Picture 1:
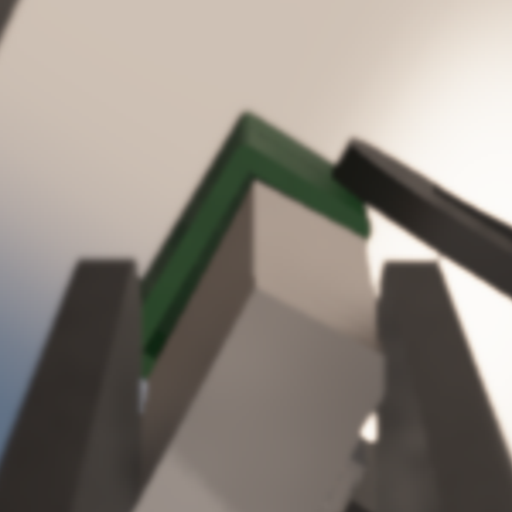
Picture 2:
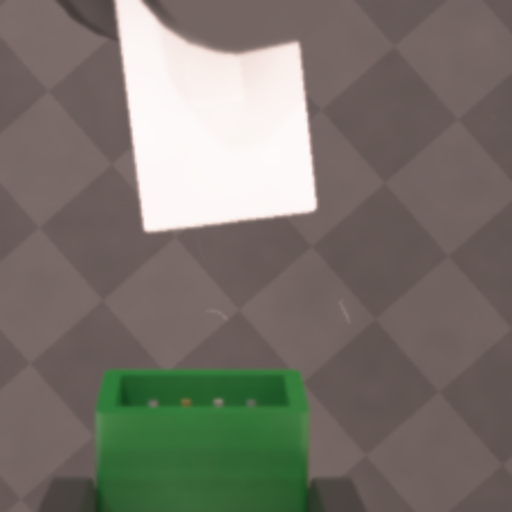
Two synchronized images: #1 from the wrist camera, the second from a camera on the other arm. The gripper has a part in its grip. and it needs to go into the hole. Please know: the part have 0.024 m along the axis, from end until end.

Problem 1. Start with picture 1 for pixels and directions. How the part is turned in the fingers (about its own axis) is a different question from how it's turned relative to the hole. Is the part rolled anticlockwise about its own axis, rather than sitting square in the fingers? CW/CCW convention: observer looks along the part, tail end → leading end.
No
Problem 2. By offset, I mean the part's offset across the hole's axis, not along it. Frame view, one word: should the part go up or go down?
down
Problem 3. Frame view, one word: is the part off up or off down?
up
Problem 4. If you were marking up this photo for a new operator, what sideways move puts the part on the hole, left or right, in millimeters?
Left, 0.9 mm
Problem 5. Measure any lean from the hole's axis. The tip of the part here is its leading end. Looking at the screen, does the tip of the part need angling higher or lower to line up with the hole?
Lower
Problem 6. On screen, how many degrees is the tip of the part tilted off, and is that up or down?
8°, up
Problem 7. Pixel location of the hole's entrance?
[245, 292]
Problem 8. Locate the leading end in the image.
[257, 308]
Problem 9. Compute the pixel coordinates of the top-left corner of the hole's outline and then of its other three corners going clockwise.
[249, 170], [349, 233], [242, 415], [141, 351]
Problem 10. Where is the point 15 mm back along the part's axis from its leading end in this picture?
[256, 395]
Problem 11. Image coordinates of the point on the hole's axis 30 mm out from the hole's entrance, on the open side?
[243, 393]
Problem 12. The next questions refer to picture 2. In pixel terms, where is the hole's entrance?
[202, 390]
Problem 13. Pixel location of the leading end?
[227, 210]
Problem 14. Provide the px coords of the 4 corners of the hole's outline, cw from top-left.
[120, 374], [283, 374], [289, 406], [114, 406]
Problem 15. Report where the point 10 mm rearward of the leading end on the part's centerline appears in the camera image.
[214, 101]
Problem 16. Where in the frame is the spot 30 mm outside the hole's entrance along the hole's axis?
[202, 60]
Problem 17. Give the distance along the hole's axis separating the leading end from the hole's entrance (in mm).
16.4
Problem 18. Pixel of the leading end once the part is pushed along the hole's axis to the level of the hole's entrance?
[227, 388]
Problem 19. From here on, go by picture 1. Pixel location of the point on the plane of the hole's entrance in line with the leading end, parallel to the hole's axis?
[257, 262]
